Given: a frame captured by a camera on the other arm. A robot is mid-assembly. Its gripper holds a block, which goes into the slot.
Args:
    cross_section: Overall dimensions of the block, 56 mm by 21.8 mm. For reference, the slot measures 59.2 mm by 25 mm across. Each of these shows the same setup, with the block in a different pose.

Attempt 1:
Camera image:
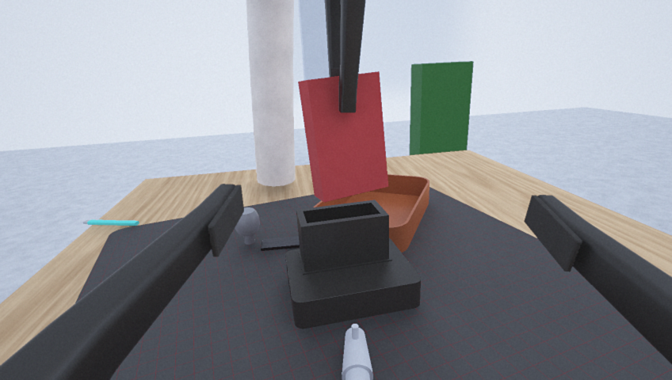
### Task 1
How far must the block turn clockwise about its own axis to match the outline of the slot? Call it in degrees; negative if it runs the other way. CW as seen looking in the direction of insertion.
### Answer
+11
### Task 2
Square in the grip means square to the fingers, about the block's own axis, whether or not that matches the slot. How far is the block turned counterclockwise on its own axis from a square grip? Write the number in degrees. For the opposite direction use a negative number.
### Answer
+11
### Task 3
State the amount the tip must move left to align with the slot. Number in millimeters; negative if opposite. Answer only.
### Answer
+9.2
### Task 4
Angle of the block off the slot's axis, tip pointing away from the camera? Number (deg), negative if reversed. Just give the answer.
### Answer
-3
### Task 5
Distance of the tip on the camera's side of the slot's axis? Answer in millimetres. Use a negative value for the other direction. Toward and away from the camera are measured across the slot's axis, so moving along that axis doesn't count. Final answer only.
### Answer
-2.9
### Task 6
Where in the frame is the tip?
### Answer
[351, 191]
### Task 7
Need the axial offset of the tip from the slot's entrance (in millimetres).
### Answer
16.9 mm

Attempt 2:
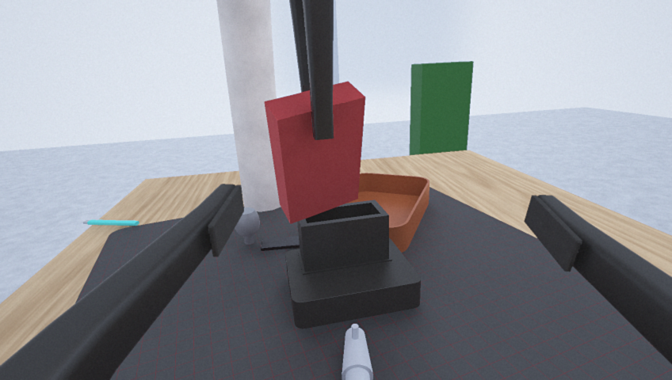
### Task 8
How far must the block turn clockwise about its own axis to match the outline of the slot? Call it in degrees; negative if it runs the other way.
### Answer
+15
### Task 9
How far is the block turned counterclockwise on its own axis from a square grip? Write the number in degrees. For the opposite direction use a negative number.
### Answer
+14
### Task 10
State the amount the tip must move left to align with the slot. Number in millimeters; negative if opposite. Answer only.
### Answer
-16.7
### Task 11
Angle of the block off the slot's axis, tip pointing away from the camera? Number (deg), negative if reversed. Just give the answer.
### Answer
+25
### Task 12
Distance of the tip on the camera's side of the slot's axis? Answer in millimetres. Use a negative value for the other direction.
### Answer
+11.8
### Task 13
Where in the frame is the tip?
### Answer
[319, 201]
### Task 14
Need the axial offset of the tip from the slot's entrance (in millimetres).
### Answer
14.9 mm

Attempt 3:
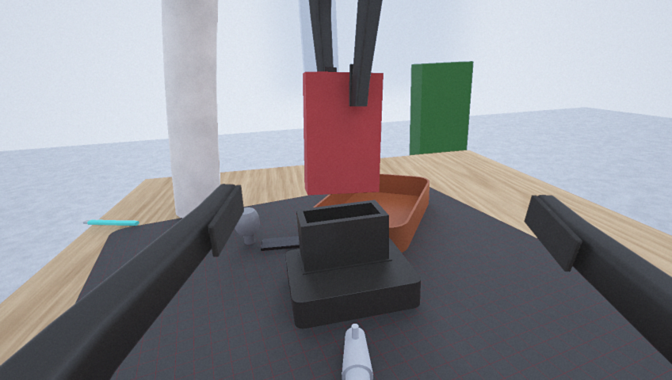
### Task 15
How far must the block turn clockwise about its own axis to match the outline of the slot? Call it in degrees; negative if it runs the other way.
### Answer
-1
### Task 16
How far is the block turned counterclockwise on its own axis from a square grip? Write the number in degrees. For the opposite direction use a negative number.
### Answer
-26
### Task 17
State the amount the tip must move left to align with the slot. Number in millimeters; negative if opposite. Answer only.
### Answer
+1.0
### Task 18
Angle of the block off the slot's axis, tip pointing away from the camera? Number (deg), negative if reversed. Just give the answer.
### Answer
-5
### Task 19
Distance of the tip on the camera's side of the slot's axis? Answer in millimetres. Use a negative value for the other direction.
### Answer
-0.1
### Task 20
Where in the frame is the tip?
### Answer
[341, 190]
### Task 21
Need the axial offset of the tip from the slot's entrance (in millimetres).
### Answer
19.2 mm
